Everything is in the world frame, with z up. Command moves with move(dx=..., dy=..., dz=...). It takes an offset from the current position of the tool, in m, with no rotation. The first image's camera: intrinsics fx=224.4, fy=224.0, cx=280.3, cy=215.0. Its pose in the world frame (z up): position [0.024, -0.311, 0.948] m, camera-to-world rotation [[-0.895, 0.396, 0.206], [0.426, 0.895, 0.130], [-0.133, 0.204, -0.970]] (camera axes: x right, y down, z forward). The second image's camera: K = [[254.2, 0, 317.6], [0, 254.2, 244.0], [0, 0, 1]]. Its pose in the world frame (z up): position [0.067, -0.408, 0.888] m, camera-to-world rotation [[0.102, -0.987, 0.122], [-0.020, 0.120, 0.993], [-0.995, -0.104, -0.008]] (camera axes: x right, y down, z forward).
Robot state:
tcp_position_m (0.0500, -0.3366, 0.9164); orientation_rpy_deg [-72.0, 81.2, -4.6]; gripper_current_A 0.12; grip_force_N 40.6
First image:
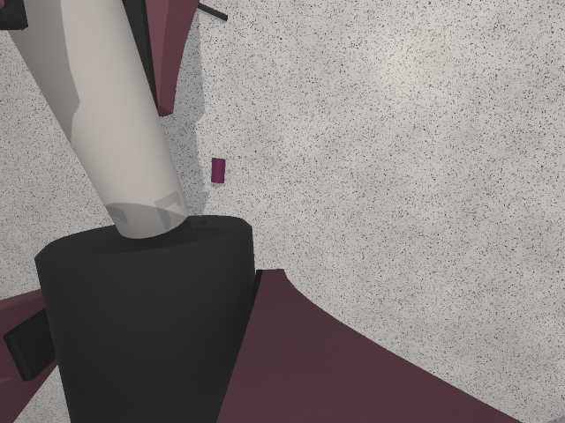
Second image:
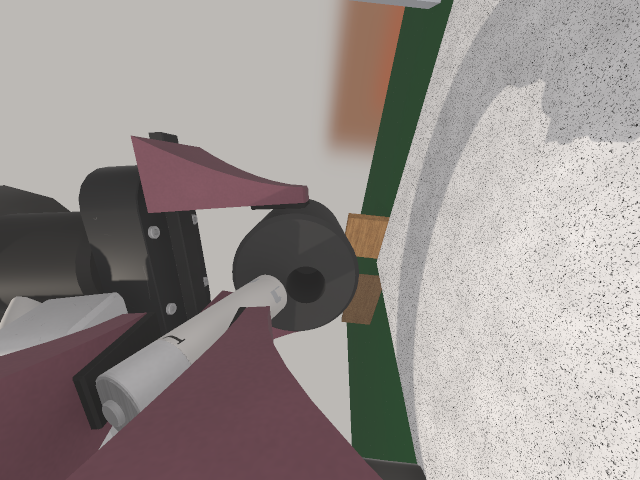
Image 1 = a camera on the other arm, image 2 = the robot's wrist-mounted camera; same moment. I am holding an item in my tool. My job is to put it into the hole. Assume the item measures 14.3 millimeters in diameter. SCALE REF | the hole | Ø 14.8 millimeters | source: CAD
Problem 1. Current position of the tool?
(0.0500, -0.3366, 0.9164)
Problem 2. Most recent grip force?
40.6 N
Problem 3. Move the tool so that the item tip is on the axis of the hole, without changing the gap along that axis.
move(dx=0.0025, dy=-0.0004, dz=-0.0125)
